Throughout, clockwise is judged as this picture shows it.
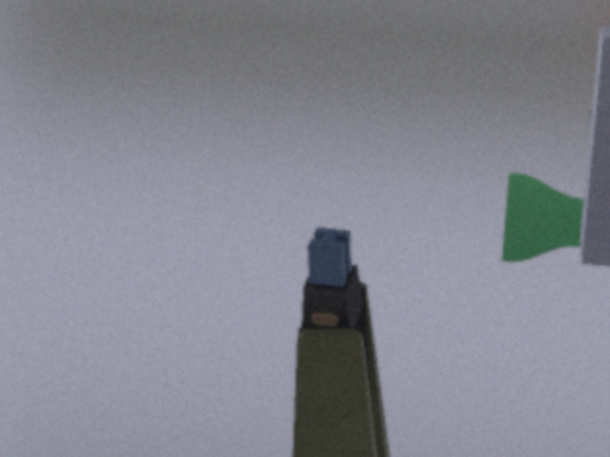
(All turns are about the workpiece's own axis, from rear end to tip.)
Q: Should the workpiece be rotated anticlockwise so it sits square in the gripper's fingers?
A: yes
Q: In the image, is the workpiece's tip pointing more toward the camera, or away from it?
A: toward
